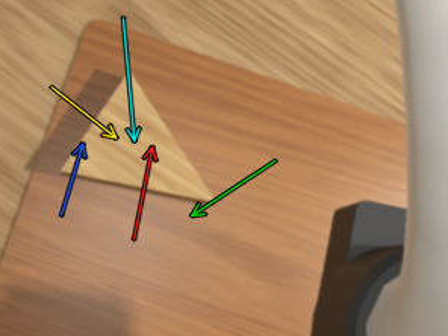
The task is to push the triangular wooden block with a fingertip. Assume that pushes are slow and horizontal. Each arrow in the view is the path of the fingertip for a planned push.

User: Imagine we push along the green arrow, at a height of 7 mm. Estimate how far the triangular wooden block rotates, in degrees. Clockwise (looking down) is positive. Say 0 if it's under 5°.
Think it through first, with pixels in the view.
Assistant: The push goes from [275, 160] to [191, 215].
In the view, it goes mostly left.
The center of mass is at [134, 150].
The push's line passes below the center of mass.
Pushing left, below the center of mass, turns it clockwise.
Answer: 20
